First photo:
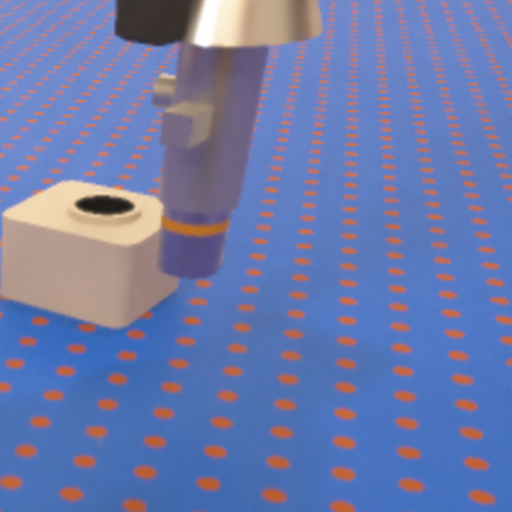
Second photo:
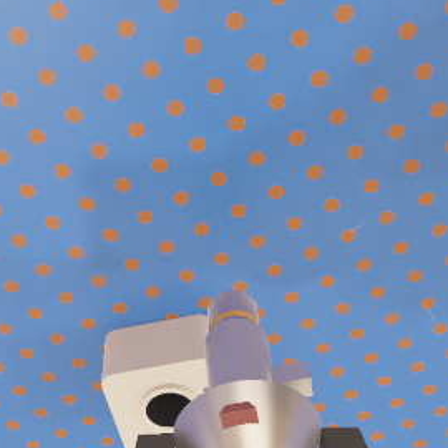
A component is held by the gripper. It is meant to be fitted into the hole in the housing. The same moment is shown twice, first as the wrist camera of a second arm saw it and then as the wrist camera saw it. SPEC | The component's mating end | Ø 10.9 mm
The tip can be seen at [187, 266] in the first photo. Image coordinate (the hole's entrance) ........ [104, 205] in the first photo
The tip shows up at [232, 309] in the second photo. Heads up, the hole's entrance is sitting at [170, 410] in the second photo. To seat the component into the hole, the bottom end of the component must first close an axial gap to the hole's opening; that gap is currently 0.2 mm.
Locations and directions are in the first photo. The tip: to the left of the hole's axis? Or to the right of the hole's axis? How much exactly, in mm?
16.1 mm right
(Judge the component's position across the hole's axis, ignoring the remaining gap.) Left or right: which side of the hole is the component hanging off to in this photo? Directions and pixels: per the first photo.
right
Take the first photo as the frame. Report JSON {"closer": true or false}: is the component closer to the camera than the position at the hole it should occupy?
{"closer": true}
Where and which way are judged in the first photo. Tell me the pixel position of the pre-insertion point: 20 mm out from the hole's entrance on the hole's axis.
[116, 98]
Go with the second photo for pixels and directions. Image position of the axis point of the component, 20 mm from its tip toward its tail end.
[239, 370]
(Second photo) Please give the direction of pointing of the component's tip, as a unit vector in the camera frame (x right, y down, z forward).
[-0.02, -0.61, 0.80]
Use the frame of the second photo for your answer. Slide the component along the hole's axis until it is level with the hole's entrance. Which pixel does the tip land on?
[232, 309]
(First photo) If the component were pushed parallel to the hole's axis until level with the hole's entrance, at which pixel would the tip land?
[187, 267]
